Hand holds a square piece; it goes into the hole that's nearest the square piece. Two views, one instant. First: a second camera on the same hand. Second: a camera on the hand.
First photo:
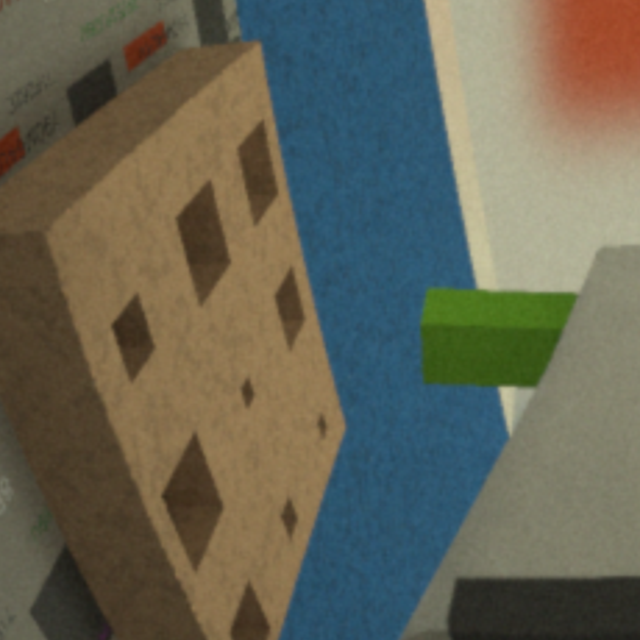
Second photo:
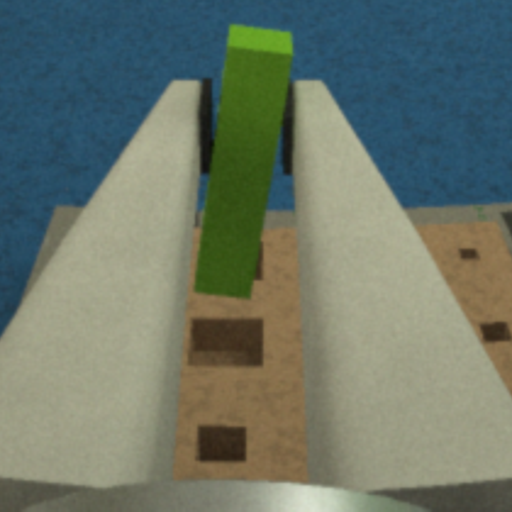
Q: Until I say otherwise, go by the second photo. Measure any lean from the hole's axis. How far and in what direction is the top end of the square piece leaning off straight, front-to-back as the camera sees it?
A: 2.3° away from the camera

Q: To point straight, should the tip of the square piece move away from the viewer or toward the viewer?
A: away

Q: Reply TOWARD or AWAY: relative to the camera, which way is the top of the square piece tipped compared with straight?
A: AWAY

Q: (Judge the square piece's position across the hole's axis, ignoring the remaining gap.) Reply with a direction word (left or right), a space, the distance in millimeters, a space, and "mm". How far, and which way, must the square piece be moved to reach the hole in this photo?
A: left 1.9 mm

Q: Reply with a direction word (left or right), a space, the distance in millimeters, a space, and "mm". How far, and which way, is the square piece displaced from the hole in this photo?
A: right 1.9 mm

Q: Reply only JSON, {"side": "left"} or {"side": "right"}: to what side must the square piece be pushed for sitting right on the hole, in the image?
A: {"side": "left"}

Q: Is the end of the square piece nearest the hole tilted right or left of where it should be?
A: left
